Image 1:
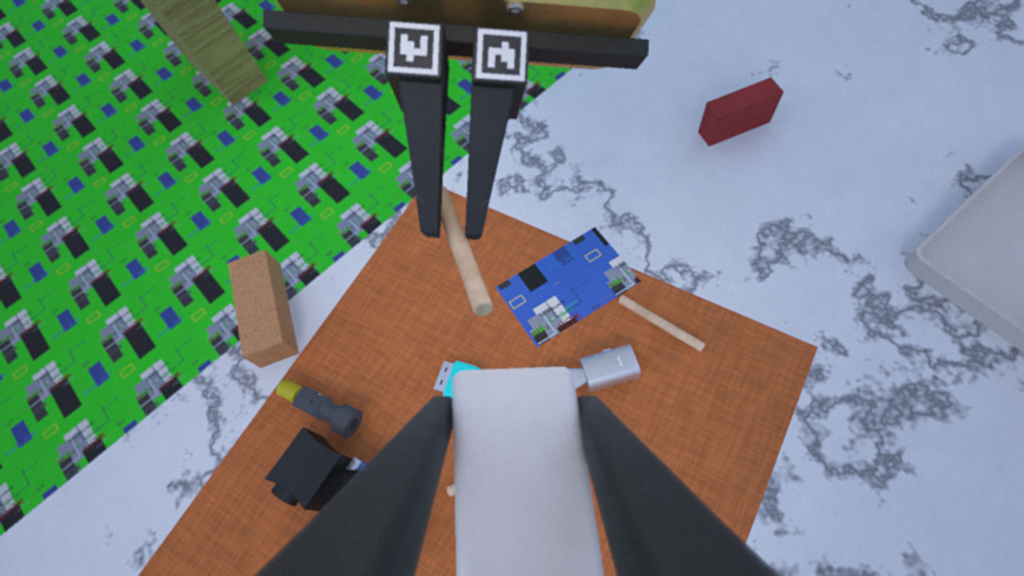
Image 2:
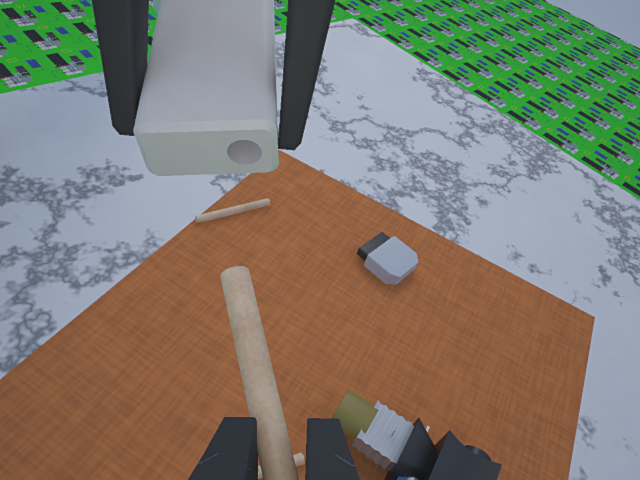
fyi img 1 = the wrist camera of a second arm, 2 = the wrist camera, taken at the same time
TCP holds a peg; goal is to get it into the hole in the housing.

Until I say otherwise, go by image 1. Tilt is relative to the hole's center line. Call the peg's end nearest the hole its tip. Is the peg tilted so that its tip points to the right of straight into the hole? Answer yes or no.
yes
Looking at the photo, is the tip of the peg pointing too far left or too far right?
It's pointing too far right.
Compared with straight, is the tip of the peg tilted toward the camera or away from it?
The tip is tilted 10° toward the camera.
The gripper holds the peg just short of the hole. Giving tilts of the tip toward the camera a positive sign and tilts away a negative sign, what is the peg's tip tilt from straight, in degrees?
+10°
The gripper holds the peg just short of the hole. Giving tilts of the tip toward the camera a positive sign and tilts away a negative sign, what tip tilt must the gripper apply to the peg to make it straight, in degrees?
-10°
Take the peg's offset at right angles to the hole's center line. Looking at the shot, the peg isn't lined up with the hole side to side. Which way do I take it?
Left
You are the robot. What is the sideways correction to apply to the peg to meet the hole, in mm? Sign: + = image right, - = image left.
-1.9 mm
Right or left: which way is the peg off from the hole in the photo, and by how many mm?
Right, 1.9 mm
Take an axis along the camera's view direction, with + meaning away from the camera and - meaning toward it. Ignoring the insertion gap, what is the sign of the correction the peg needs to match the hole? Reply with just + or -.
-
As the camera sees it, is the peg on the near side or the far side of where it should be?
the far side
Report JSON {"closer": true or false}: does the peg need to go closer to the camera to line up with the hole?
{"closer": true}
